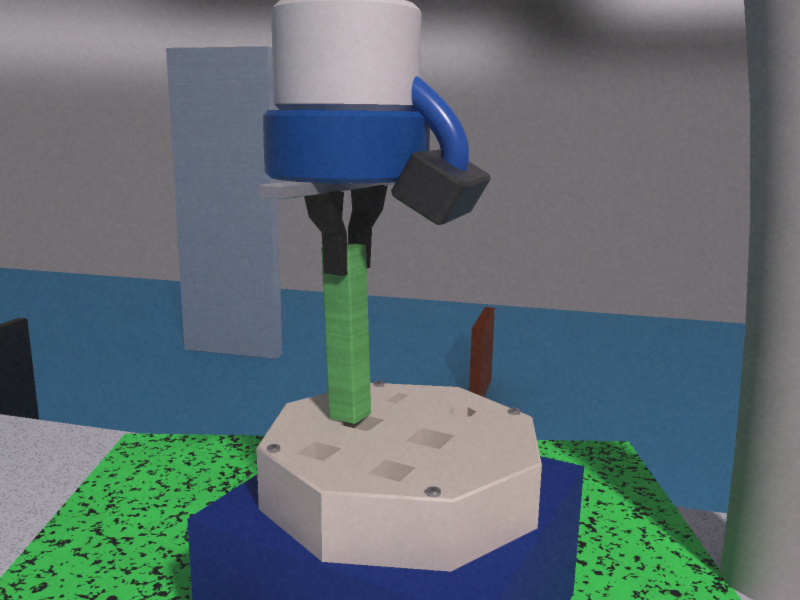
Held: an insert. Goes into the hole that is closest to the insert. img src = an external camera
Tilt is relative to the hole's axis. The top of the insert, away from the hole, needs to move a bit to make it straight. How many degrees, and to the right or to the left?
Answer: 2° to the right

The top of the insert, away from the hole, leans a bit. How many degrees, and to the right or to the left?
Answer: 2° to the left

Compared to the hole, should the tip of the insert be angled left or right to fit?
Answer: Left.

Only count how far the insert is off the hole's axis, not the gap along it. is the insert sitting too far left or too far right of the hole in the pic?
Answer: too far left

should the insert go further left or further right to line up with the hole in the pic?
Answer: further right

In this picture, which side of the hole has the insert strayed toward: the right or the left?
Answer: It has strayed toward the left.

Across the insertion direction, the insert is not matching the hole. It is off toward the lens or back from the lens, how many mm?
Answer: Back from the lens, 6.0 mm.

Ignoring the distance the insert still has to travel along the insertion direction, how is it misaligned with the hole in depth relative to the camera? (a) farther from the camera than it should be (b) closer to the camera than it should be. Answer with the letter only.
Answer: a

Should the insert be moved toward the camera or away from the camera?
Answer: toward the camera
